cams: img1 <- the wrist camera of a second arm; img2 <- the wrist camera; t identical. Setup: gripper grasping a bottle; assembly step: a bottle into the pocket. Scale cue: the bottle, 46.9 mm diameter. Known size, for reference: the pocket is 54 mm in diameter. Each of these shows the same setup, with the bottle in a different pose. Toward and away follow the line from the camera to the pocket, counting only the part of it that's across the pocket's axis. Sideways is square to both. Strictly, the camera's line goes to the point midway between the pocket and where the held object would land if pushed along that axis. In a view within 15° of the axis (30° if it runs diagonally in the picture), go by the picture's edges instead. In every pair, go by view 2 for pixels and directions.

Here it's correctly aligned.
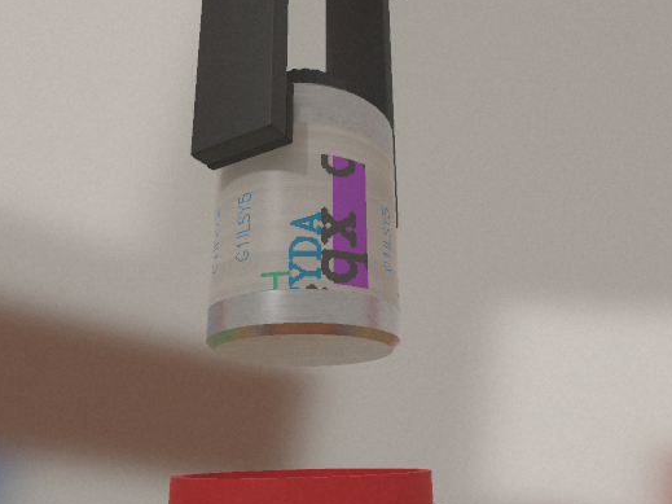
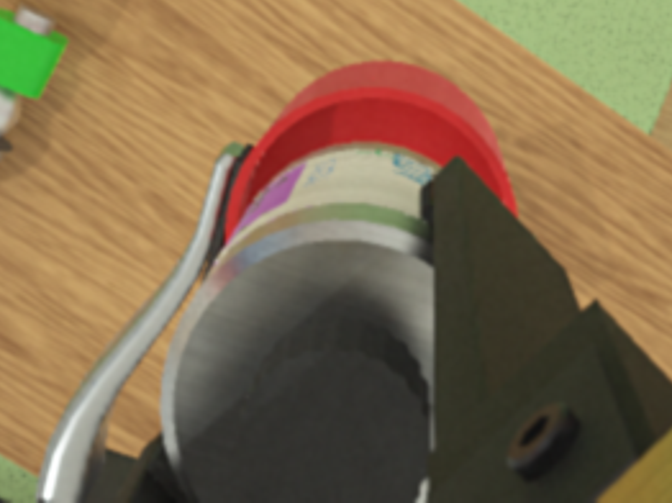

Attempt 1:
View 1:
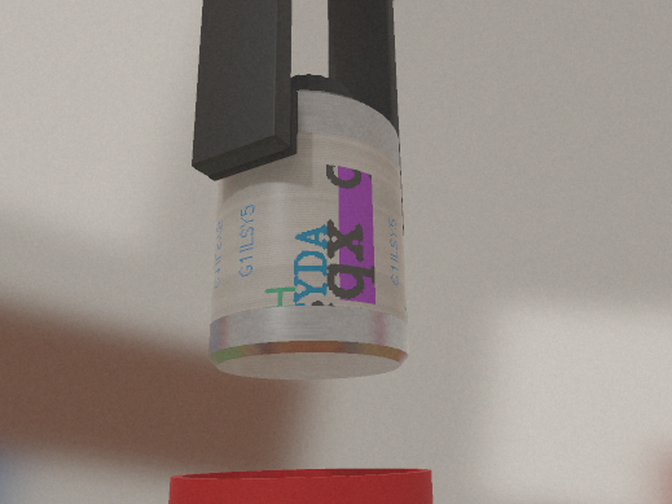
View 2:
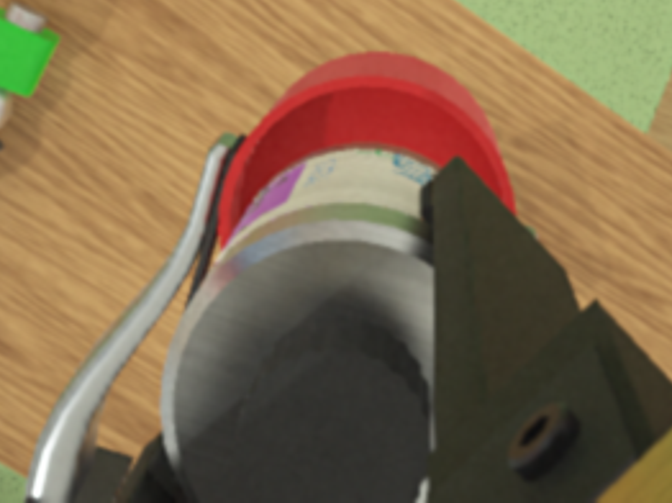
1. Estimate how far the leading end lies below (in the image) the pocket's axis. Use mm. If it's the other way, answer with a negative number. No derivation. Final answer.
3
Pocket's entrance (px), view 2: x=367, y=225
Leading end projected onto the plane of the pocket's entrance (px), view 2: x=370, y=240

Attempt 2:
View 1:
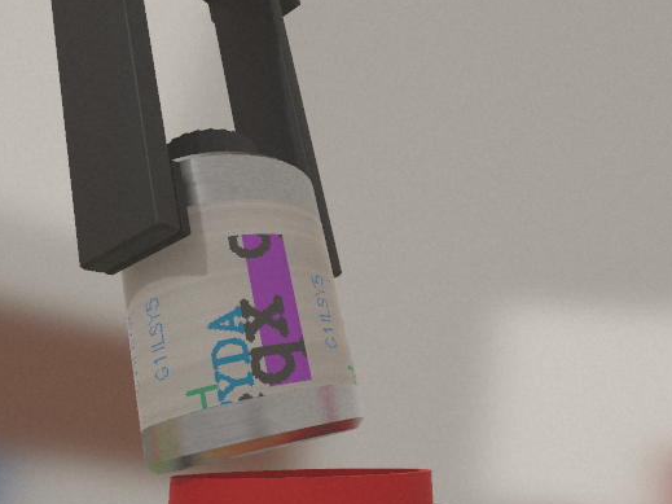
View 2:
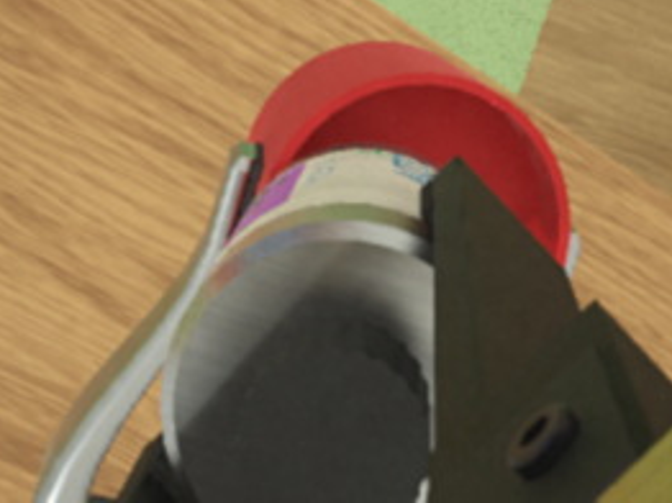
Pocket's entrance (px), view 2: x=417, y=232
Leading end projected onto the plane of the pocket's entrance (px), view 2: x=360, y=265

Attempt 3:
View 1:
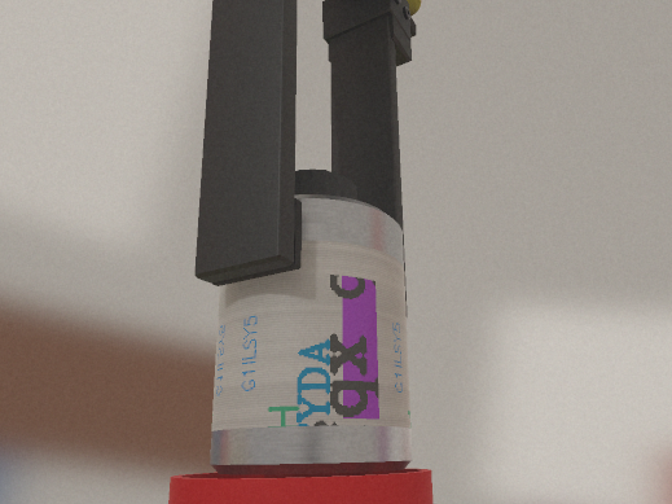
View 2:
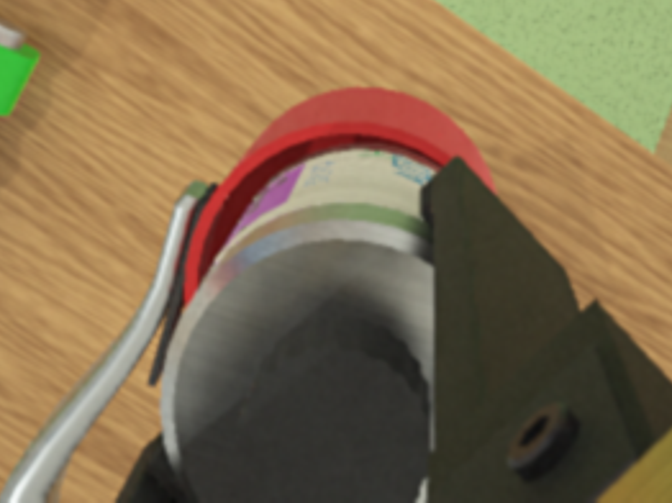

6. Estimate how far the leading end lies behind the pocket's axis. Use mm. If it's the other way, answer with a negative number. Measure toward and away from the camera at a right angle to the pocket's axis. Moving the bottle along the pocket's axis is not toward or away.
-3
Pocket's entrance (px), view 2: x=349, y=287
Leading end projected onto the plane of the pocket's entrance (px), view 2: x=364, y=275
